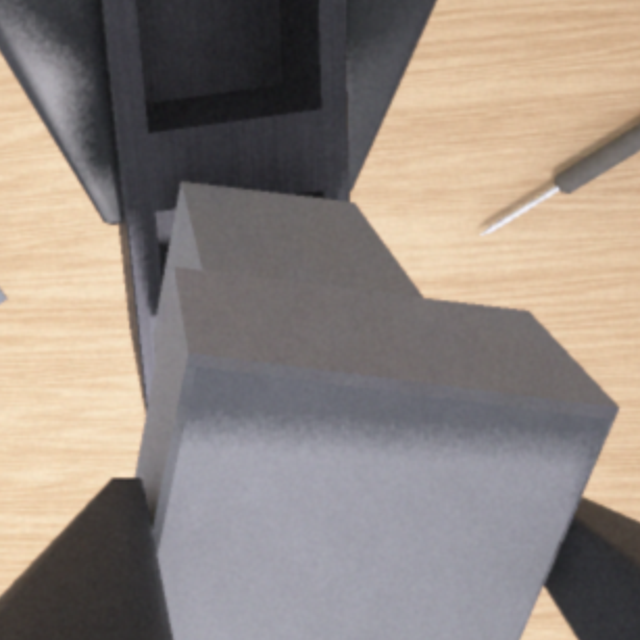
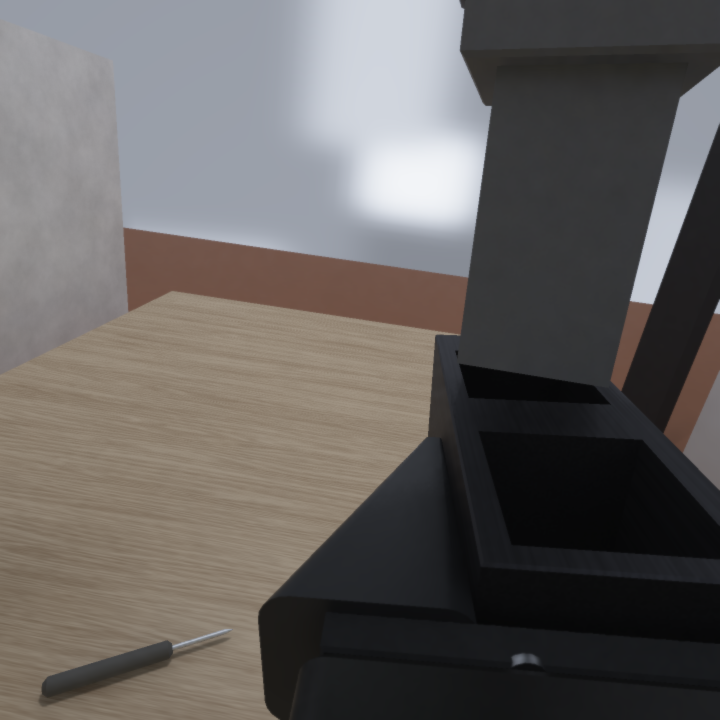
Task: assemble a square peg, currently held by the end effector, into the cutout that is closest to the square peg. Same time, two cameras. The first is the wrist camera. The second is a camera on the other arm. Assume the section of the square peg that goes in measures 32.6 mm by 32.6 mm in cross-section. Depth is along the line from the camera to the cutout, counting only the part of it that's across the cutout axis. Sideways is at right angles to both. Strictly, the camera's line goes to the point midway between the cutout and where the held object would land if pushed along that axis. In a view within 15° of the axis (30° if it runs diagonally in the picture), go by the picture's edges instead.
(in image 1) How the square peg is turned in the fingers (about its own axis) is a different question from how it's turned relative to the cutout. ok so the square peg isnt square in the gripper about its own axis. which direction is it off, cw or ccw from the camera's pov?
cw
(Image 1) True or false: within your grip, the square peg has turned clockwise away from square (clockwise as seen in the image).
True
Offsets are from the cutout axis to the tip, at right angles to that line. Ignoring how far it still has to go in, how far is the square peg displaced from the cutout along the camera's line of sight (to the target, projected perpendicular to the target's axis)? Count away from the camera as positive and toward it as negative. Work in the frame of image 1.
-4 mm
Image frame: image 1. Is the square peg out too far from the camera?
No
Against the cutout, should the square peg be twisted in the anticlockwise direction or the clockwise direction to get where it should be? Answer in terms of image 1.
anticlockwise
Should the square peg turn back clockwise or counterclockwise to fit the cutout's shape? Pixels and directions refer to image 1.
counterclockwise
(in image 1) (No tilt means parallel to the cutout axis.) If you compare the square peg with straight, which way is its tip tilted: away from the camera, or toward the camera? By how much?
Toward the camera, 2 degrees
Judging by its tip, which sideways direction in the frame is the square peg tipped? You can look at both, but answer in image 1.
Right
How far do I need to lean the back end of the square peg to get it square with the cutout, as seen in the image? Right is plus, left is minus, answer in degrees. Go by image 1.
4°
